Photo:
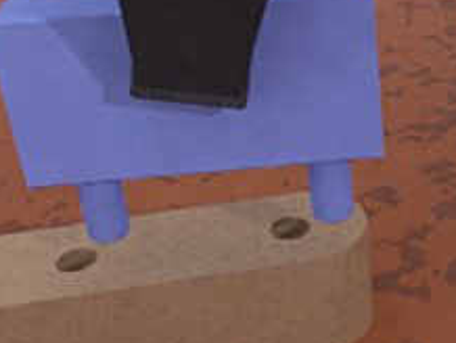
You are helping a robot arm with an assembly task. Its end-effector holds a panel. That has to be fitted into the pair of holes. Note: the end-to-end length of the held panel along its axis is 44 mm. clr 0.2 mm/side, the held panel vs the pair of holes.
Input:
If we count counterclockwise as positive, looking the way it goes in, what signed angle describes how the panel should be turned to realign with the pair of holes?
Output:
6°
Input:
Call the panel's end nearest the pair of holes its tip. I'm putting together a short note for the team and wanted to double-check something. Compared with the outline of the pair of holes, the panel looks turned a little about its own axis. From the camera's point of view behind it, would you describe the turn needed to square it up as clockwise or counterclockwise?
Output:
Counterclockwise
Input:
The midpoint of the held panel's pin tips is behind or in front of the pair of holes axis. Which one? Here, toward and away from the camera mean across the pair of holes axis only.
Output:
In front
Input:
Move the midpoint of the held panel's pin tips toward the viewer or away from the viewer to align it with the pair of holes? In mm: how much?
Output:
Away, 7 mm
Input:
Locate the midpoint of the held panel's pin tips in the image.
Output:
(221, 223)
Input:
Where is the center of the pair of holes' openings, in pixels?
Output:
(184, 243)
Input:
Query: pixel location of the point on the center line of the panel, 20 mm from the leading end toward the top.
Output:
(206, 126)
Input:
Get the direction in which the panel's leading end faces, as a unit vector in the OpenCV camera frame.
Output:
[0.07, 0.89, 0.45]
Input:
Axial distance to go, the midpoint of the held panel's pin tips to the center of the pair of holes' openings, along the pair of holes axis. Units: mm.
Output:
7 mm
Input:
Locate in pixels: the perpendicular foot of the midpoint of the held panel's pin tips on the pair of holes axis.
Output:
(178, 211)
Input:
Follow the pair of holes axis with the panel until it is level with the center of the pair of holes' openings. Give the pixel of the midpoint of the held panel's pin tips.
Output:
(227, 257)
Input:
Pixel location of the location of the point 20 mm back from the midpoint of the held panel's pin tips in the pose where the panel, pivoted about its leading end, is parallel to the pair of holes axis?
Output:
(206, 126)
